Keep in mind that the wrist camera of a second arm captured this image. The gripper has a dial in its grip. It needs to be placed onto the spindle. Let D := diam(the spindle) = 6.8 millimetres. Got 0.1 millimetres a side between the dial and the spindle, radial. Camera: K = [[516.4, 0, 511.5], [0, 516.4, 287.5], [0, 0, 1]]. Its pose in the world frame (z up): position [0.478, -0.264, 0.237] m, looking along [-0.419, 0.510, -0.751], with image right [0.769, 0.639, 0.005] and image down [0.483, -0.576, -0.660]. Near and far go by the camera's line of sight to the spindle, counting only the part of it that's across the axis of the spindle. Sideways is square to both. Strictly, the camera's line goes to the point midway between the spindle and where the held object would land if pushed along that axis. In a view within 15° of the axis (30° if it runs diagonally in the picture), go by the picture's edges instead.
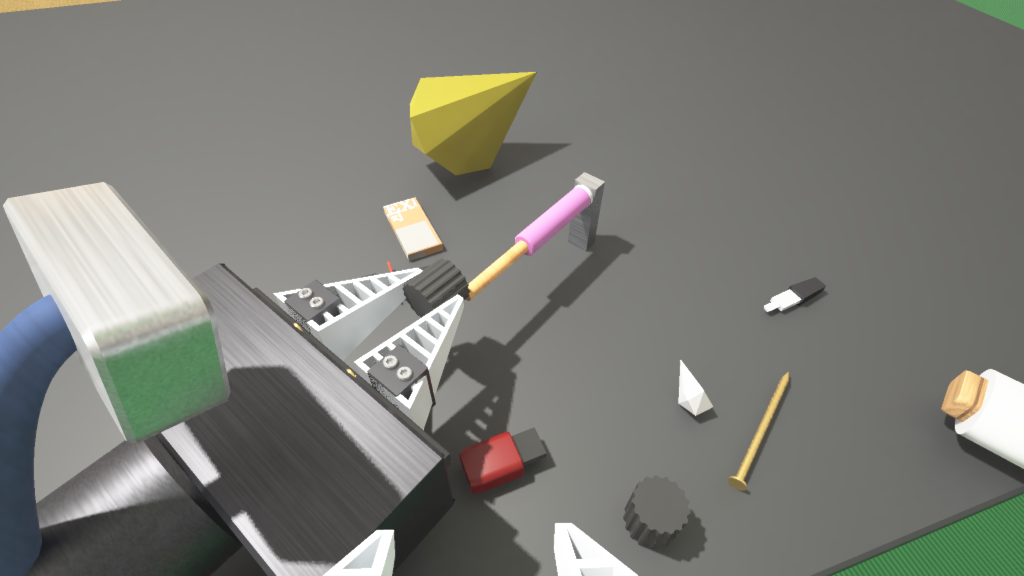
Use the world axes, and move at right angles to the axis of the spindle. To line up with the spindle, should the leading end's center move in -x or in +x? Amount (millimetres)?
7.0 mm +x
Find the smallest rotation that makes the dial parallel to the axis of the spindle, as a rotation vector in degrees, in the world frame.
[0, 0, 2]
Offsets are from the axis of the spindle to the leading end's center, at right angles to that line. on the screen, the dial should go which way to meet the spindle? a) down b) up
a
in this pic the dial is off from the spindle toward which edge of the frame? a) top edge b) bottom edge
a
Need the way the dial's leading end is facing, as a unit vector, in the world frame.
[0.03, 1.00, 0.00]
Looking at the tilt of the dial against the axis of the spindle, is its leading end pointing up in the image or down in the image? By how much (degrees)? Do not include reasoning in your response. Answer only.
1 degree down
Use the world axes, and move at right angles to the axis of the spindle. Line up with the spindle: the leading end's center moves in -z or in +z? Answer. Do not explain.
-z
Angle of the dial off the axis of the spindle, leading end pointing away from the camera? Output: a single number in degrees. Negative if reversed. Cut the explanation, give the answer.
-1
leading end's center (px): (453, 278)
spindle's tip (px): (465, 295)
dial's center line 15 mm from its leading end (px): (430, 296)
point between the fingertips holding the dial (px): (440, 287)
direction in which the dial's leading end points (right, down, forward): [0.66, -0.56, 0.50]
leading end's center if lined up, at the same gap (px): (464, 296)
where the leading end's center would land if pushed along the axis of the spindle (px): (453, 277)
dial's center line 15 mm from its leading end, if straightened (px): (430, 296)
